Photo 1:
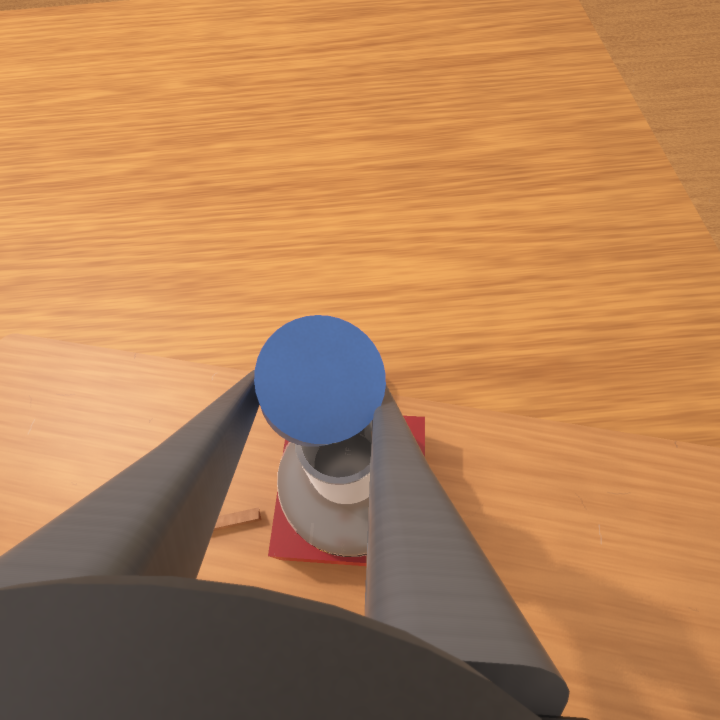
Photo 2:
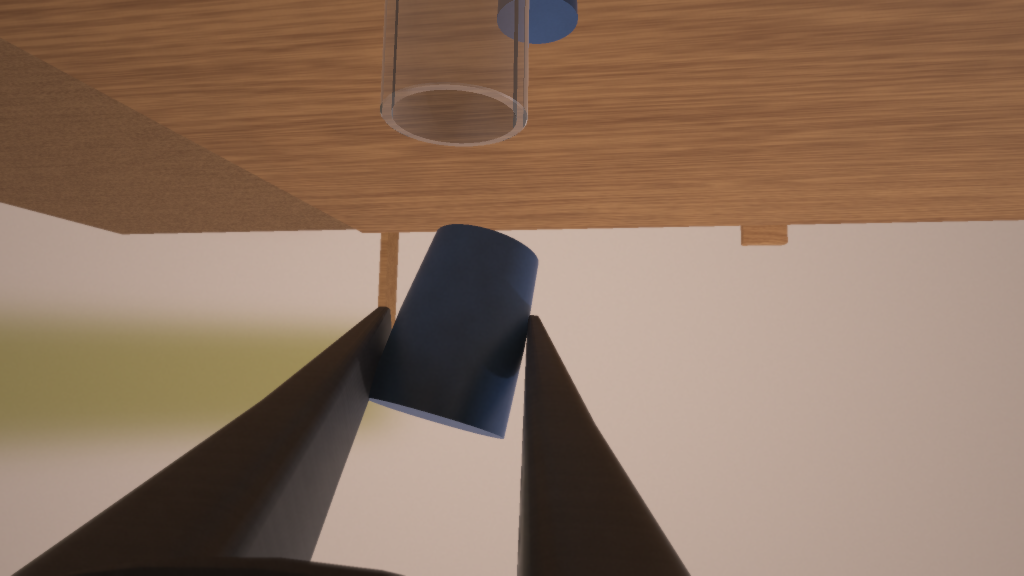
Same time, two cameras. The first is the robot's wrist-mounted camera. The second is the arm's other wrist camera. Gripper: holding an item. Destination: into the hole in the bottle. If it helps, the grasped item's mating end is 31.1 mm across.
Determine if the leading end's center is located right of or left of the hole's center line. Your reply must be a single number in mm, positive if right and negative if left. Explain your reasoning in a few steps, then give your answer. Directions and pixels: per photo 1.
Leading end at (306, 404), hole at (340, 437)
Gap along the axis ≈ 33.9 mm
Pushed straight in, it lands at (318, 435)
Its miss has a component of 20.4 px left
Scale that way ≈ 2.49 px/mm
Offset = 20.4 / 2.49 = 8.2 mm
=> -8.2
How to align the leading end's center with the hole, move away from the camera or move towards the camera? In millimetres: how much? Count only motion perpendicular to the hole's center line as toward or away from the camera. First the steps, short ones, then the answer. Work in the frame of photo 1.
Photo 1: leading end at (306, 404), hole at (340, 437)
Photo 2: leading end at (487, 249), hole at (454, 119)
Let g be the gap along the axis, d the offset away from photo 1's camera, and s the offset to the right in photo 1
s ≈ -8.2 mm
In photo 1 it looks 13.4 mm out along the axis: 0.31 g + 0.95 d + 0.07 s = 13.4
In photo 2 it looks 30.7 mm out along the axis: 0.92 g + 0.35 d + 0.2 s = 30.7
Solving: g = 33.7 mm, d = 3.7 mm
=> 3.7 mm towards
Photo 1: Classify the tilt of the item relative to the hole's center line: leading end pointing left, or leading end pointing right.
Left
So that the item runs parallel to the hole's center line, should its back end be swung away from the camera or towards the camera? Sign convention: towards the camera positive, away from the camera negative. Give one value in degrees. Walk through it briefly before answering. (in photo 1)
Leading end at (306, 404)
30 mm back along its center line: (316, 387)
If it were straight, that would be at (291, 365)
The difference has a component of 25.9 px towards the camera
At about 3.22 px/mm, that's 25.9 / 3.22 = 8.0 mm
Its back end leans asin(8.0 / 30) = 15° that way, so its leading end points away from the camera
=> -15
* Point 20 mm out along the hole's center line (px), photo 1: (336, 420)
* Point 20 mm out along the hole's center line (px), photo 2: (452, 195)
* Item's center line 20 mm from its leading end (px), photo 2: (463, 324)
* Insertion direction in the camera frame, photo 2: [0.02, -0.99, 0.11]
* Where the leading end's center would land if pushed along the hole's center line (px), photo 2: (489, 120)
